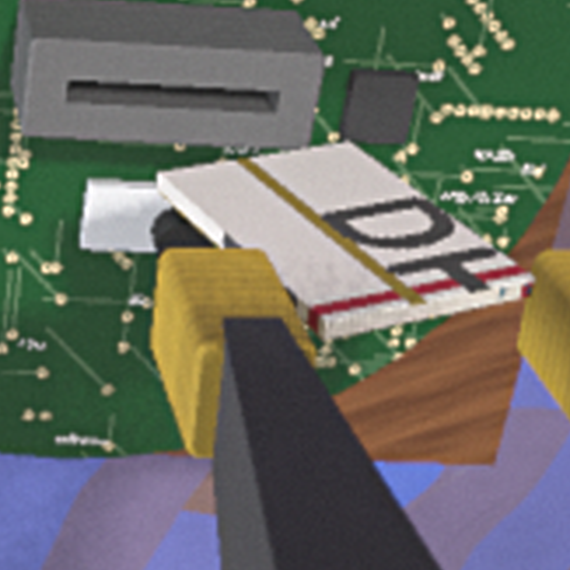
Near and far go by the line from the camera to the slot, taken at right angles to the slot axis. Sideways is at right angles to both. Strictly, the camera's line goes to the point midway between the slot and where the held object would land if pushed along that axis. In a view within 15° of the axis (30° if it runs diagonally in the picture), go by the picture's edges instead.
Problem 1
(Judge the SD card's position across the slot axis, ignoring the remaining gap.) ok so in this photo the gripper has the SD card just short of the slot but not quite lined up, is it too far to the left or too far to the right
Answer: too far to the right
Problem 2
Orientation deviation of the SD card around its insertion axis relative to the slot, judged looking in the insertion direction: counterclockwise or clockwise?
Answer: counterclockwise
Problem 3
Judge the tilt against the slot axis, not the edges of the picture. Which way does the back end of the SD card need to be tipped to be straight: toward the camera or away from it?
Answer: The back end needs to be tipped toward the camera.
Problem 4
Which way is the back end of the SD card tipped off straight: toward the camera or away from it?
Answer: The back end is tipped away from the camera.
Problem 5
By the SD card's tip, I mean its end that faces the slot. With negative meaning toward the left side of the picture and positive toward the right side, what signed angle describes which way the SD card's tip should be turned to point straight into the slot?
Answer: +18°
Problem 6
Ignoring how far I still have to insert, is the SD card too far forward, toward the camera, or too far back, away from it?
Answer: It's too far back.
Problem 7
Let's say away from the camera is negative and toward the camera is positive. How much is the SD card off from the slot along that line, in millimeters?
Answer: -4 mm
